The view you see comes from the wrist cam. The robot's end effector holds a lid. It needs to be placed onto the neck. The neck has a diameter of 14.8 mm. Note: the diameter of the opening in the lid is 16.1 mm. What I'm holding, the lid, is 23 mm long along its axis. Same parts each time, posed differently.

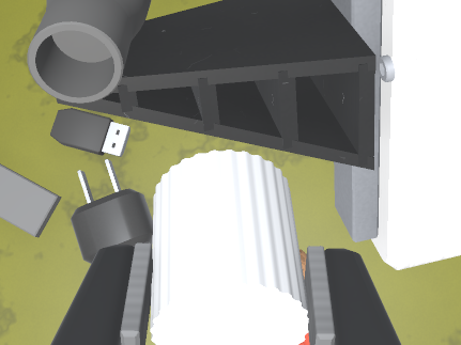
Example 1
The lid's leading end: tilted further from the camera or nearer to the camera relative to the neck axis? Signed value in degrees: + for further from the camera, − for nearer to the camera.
-7

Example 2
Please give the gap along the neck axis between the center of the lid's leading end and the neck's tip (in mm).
8.3

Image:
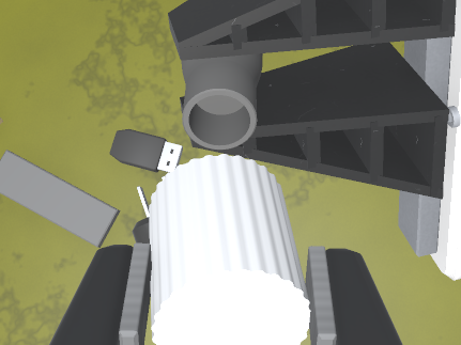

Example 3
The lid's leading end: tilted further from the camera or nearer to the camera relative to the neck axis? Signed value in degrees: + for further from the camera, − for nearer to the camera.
0

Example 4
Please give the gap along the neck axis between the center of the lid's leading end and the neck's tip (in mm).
30.5

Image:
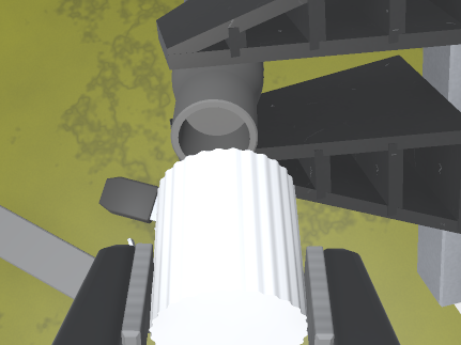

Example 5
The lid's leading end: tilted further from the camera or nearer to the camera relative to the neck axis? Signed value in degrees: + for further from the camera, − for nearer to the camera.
-17

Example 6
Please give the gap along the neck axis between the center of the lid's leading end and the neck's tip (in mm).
11.2

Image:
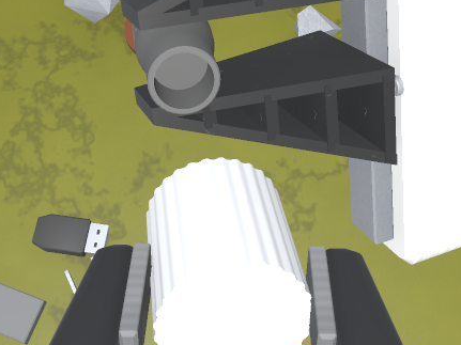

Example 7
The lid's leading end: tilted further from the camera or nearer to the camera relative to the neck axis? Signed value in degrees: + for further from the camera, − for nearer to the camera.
-7

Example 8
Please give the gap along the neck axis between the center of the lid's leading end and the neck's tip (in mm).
36.9

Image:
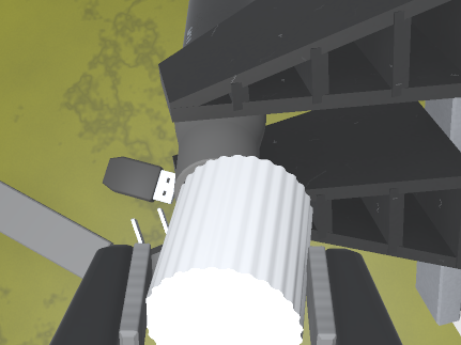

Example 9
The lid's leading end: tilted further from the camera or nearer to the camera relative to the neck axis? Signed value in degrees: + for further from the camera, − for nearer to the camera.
0

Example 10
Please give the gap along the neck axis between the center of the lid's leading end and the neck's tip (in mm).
7.7

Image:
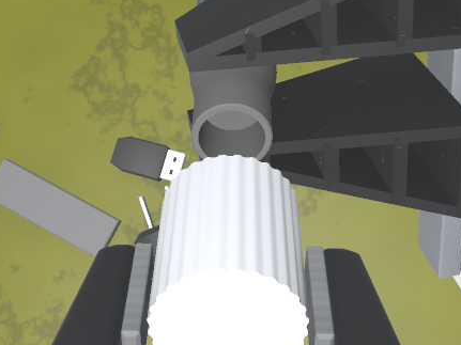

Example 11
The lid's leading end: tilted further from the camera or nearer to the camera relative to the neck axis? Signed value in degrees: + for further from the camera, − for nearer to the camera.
0

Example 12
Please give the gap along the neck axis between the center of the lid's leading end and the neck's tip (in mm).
18.8

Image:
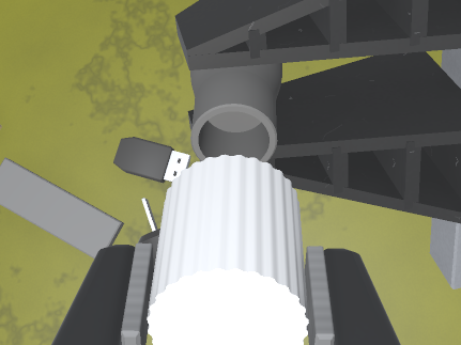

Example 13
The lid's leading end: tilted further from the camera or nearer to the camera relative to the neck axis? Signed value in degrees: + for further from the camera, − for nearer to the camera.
0

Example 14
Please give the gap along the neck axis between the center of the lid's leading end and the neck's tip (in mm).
12.0

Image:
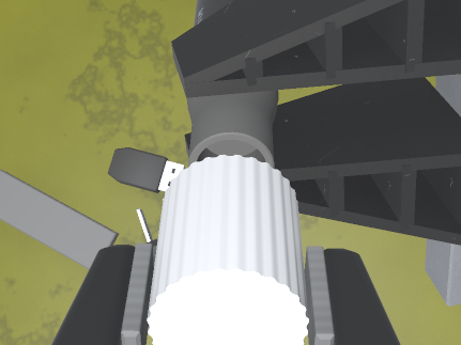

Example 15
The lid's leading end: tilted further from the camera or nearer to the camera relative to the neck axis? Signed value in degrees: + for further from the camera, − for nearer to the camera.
0

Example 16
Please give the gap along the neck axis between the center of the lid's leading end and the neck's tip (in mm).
10.2
